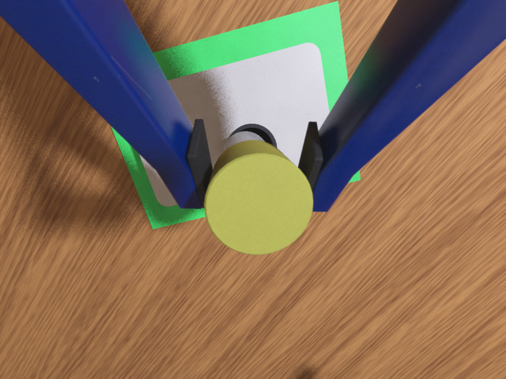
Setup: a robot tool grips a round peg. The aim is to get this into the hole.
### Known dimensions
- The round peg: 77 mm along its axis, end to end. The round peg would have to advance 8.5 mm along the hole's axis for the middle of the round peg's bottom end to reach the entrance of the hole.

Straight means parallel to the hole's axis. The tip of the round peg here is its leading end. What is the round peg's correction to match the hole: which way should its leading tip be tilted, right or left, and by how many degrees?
Right, 4 degrees

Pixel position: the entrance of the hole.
x=252, y=149

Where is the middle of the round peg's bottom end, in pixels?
x=245, y=153

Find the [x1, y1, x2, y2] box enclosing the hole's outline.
[230, 127, 273, 170]

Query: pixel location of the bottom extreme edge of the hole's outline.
x=252, y=170

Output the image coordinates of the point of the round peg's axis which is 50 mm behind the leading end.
x=252, y=179

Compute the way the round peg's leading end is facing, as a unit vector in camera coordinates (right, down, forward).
[-0.08, -0.31, 0.95]

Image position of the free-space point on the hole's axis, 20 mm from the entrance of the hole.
x=252, y=156

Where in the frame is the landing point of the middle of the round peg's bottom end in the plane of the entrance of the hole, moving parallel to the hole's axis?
x=245, y=151

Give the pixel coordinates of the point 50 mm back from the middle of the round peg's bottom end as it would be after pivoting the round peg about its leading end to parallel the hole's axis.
x=243, y=178
